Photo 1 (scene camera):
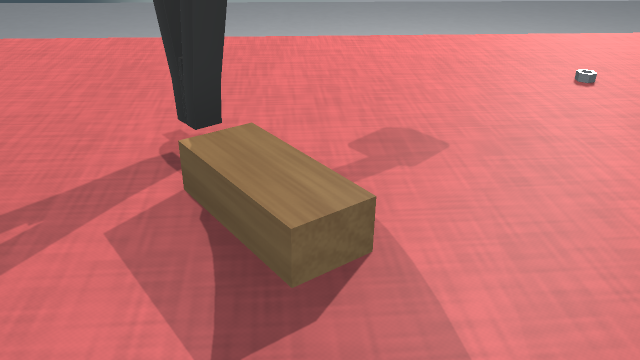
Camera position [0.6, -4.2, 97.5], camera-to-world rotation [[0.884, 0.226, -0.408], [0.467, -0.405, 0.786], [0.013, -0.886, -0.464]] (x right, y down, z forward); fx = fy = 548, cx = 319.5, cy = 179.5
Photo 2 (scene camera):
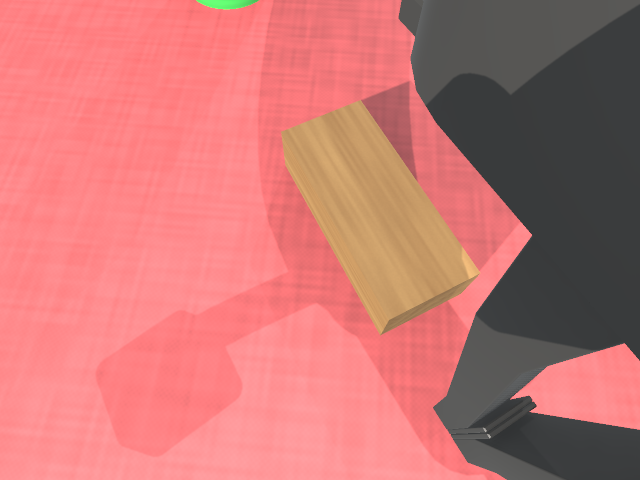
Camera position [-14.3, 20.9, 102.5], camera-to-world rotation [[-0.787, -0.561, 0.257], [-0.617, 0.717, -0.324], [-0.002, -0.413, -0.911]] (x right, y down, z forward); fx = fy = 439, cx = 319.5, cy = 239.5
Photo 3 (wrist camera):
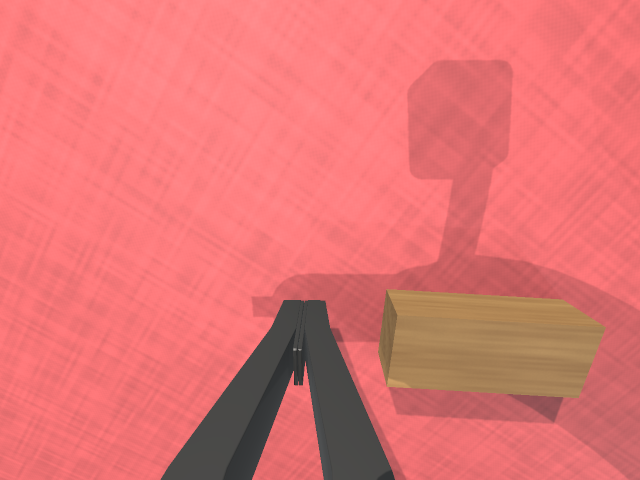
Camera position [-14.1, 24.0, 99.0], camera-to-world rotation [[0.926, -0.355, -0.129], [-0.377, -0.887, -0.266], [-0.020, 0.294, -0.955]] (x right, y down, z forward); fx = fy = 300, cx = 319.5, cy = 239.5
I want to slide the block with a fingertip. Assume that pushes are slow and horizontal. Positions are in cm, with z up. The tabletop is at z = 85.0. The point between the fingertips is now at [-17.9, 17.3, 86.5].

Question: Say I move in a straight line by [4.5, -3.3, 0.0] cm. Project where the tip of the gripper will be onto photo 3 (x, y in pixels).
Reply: [415, 340]

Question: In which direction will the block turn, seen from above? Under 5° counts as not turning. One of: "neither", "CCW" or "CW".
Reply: neither

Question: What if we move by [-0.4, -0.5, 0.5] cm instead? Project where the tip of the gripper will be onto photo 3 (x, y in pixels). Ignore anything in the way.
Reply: [300, 333]
